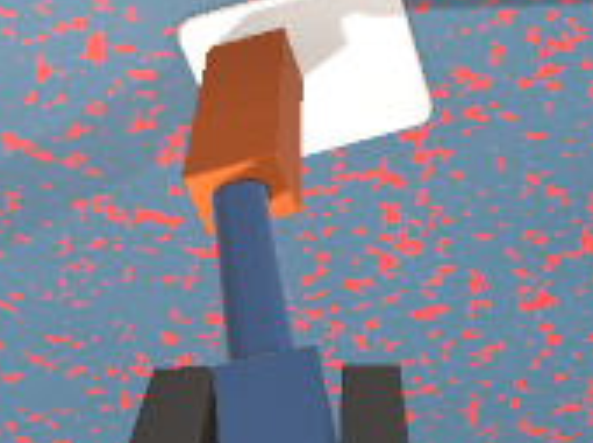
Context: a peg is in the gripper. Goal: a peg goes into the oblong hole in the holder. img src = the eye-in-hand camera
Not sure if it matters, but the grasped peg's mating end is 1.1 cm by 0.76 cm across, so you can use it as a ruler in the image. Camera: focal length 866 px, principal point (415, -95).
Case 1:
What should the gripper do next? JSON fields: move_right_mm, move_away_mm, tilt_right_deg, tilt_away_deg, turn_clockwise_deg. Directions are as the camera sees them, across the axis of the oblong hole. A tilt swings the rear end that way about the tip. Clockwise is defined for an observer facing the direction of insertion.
{"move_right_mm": 0.5, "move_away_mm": 0.5, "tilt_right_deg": -9, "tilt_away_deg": 3, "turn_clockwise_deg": -16}

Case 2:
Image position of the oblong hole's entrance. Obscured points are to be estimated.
(241, 196)

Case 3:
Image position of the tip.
(239, 198)

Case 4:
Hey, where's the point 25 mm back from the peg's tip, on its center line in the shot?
(252, 291)

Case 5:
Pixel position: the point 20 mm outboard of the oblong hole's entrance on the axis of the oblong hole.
(233, 274)

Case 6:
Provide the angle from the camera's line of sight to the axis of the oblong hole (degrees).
41

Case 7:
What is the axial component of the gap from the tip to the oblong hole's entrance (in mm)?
1.1

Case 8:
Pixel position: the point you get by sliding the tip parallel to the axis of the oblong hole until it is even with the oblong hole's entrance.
(239, 194)

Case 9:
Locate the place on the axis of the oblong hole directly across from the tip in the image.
(241, 200)
